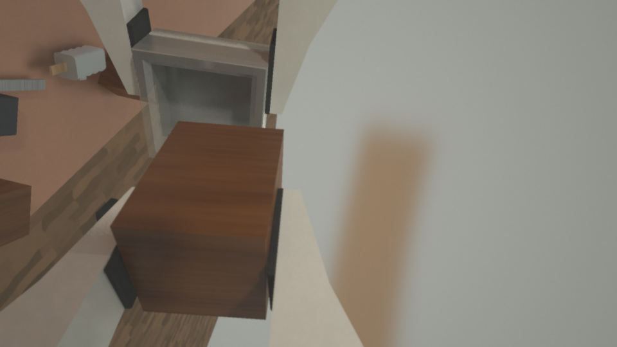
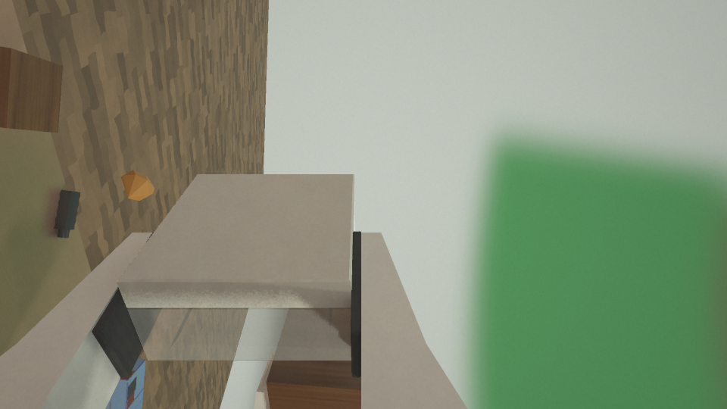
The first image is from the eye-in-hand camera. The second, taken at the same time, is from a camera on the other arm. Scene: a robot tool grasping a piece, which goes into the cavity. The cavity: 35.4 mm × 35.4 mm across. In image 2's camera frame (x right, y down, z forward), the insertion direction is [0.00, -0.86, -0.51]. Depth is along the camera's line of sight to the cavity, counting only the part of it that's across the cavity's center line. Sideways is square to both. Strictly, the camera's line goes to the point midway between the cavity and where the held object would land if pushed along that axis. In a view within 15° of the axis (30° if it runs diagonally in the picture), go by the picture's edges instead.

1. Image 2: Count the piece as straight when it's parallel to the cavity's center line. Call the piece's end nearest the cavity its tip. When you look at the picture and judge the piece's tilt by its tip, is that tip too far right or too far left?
The tip is too far right.
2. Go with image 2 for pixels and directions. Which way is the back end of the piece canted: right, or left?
It's canted left.
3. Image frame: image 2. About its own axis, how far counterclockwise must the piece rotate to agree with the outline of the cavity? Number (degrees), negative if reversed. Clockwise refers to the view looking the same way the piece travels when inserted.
-4
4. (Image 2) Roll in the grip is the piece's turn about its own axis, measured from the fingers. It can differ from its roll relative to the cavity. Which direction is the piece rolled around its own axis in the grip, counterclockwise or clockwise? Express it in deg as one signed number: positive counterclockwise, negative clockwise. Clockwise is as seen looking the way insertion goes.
-3
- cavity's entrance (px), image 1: (202, 117)
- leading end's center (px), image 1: (234, 166)
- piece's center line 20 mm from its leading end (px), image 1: (220, 207)
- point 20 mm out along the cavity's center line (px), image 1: (188, 146)
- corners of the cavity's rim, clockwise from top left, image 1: (148, 65), (251, 80), (246, 159), (160, 149)
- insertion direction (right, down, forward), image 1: [0.01, -0.62, 0.79]
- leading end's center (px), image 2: (332, 339)
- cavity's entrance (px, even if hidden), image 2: (269, 290)
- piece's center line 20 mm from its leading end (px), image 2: (333, 380)
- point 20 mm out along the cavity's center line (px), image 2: (277, 340)
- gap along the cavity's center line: 23.5 mm
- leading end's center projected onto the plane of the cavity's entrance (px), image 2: (329, 281)
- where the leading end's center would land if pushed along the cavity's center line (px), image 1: (244, 130)
